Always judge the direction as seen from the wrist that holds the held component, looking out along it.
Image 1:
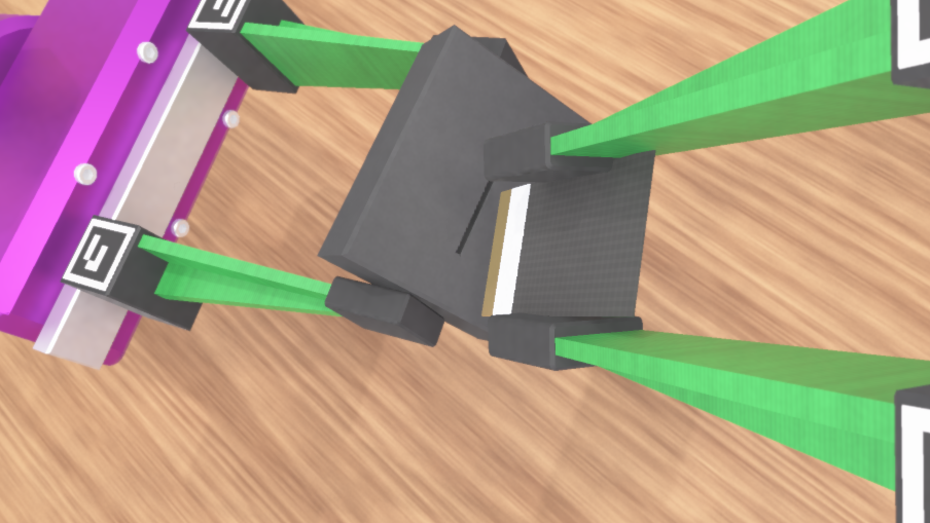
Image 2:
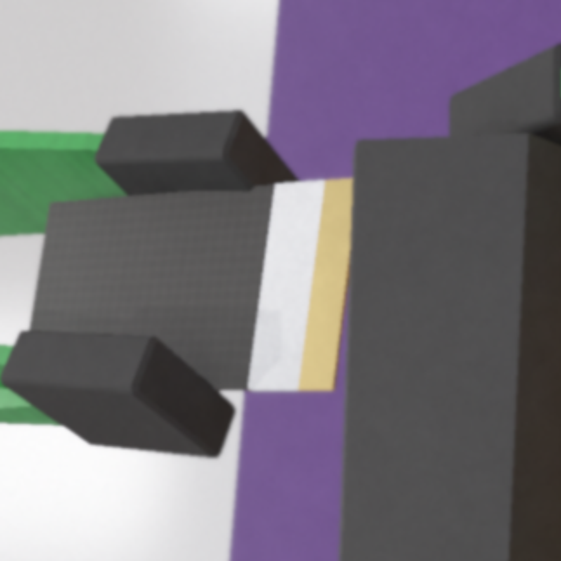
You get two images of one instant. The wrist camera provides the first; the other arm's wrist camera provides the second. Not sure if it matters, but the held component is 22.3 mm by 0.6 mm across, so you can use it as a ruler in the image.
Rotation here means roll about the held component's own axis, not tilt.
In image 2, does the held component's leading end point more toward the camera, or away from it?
toward
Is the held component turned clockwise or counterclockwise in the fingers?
clockwise
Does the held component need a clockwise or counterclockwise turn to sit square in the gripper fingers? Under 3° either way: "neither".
counterclockwise
